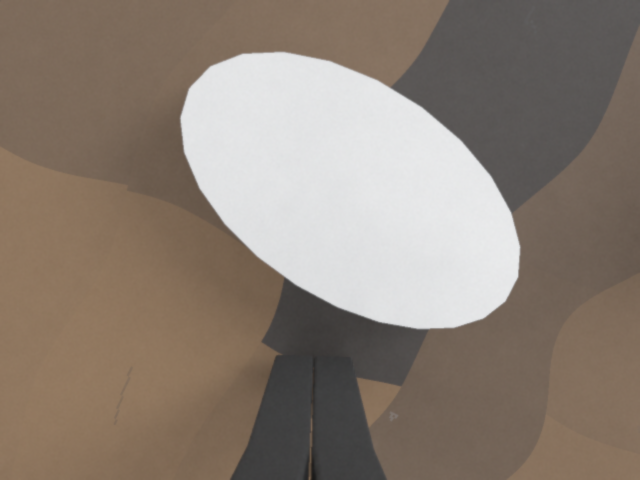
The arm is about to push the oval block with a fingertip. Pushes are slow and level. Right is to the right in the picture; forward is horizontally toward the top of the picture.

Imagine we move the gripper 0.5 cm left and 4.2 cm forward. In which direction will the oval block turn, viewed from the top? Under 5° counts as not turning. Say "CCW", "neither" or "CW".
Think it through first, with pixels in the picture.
The push goes from (312, 386) to (285, 202).
In the picture, it goes mostly up.
The center of mass is at (354, 194).
The push's line passes left of the center of mass.
Pushing up, left of the center of mass, turns it clockwise.
Answer: CW

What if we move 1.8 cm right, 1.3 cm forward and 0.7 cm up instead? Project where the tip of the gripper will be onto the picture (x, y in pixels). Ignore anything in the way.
(398, 348)
